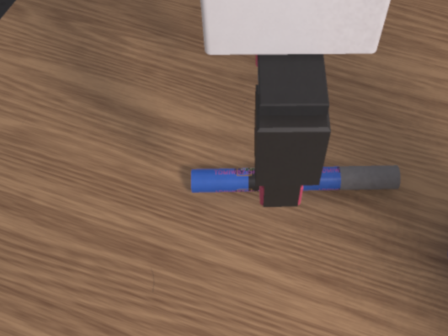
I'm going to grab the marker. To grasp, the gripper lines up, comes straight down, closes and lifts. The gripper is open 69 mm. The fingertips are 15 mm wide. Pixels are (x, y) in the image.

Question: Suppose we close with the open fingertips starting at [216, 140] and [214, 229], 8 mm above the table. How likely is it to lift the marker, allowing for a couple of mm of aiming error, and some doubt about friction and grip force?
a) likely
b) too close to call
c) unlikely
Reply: a
